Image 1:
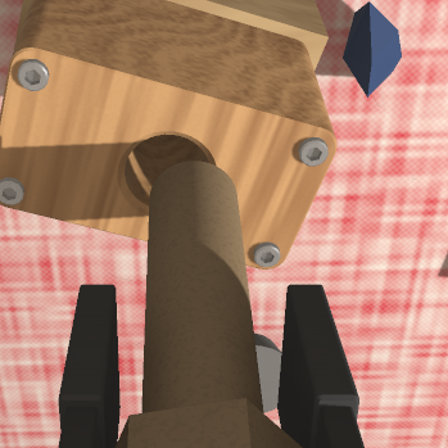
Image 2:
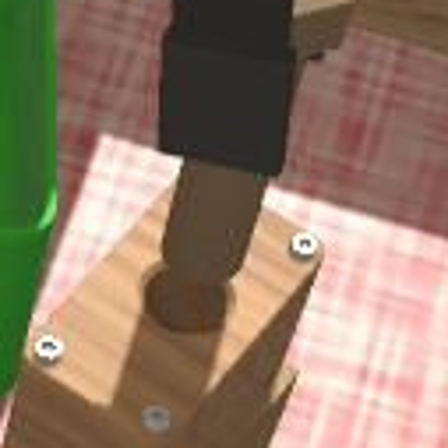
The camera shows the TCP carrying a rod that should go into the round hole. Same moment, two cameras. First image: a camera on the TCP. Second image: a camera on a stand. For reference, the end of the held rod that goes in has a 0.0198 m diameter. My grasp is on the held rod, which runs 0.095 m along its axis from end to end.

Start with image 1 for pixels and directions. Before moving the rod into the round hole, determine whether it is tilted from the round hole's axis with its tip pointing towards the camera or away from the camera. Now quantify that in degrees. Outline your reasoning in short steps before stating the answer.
If it were straight, the rod would be seen about 32° from end-on
It's seen about 30° from end-on
Its rear end leans 32 - 30 = 2° towards the camera, so its tip points away from the camera
=> away, 2°
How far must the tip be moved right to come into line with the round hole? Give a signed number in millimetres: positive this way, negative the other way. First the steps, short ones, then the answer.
Tip at (193, 197), round hole at (167, 176)
Gap along the axis ≈ 9.0 mm
Pushed straight in, it lands at (192, 177)
Its miss has a component of 24.9 px right
Scale that way ≈ 4.27 px/mm
Offset = 24.9 / 4.27 = 5.8 mm
=> -5.8
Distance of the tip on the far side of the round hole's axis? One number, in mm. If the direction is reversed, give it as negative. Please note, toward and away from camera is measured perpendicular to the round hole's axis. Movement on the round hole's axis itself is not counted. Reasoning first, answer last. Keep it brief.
Image 1: tip at (193, 197), round hole at (167, 176)
Image 2: tip at (201, 253), round hole at (187, 295)
Let g be the gap along the axis, d the offset away from image 1's camera, and s the offset to the right in image 1
s ≈ 5.8 mm
In image 1 it looks 4.6 mm out along the axis: 0.5 g + 0.86 d - 0.02 s = 4.6
In image 2 it looks 10.2 mm out along the axis: 0.62 g - 0.02 d + 0.78 s = 10.2
Solving: g = 9.2 mm, d = 0.2 mm
=> +0.2
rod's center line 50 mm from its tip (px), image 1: (199, 339)
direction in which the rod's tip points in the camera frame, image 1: [0.00, -0.63, 0.78]
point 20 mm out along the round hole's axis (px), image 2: (203, 242)
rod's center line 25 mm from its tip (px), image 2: (221, 184)
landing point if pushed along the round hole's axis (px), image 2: (194, 277)
